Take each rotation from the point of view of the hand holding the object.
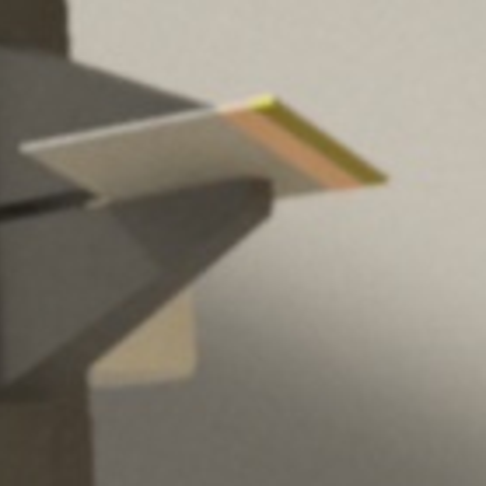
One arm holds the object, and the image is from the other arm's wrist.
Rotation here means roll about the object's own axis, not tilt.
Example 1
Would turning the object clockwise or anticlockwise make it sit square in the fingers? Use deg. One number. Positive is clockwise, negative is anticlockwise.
20
